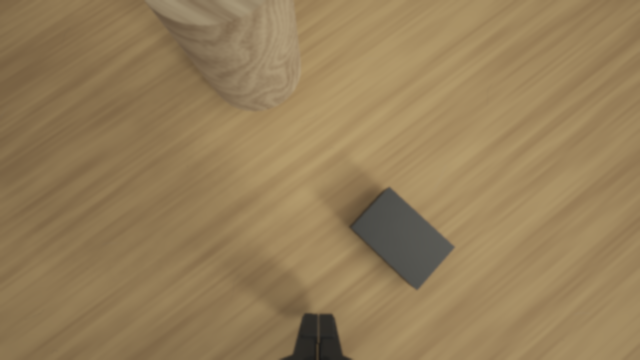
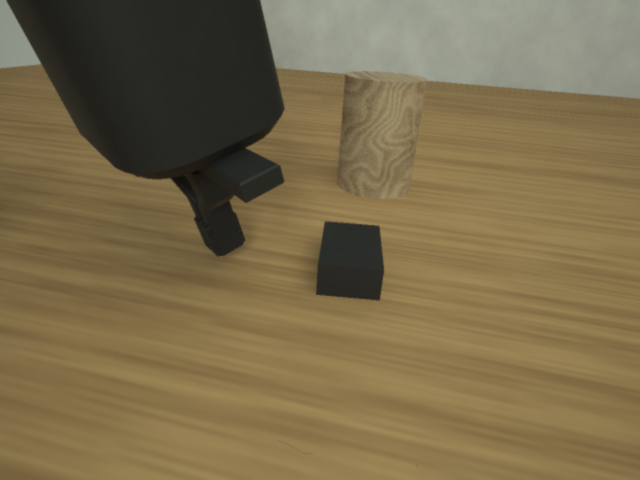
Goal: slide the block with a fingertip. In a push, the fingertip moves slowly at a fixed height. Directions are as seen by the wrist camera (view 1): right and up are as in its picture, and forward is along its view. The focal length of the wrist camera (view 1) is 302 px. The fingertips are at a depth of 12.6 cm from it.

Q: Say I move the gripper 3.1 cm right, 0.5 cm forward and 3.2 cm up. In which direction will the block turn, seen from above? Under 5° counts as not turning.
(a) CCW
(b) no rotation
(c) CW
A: b
